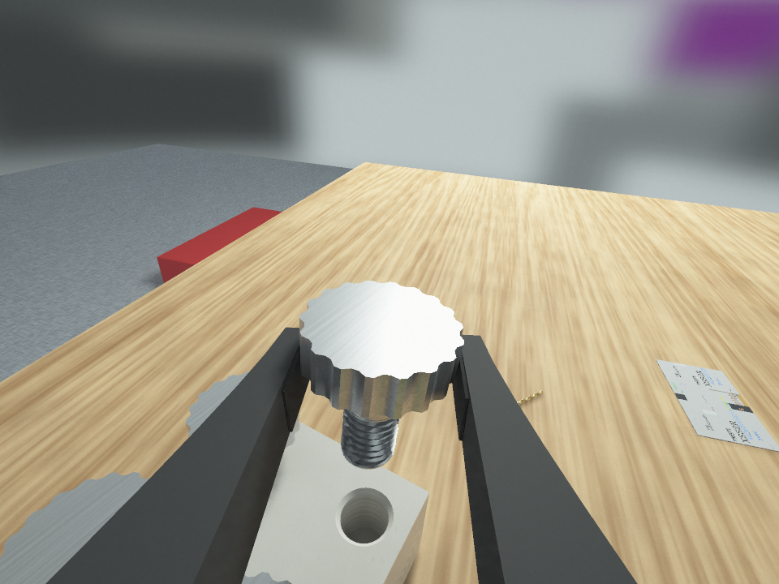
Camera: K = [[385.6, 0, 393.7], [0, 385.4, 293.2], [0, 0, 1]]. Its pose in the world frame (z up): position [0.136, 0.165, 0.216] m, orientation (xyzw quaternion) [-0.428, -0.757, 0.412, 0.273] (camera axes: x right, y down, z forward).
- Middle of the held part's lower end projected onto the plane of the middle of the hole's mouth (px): [364, 514]
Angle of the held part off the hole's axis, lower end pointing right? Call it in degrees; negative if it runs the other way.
-3
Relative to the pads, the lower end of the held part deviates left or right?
Left
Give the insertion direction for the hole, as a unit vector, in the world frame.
[0.00, 0.00, -1.00]
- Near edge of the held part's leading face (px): [366, 468]
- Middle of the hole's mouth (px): [364, 515]
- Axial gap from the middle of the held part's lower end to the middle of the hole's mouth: 44.2 mm
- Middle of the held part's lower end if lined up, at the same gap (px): [367, 447]
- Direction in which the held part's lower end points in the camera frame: [-0.12, 0.85, 0.51]
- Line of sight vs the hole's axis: 29°
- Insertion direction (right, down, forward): [-0.06, 0.86, 0.51]
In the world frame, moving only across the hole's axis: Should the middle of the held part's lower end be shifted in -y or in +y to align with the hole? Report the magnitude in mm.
0.1 mm +y
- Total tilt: 3°
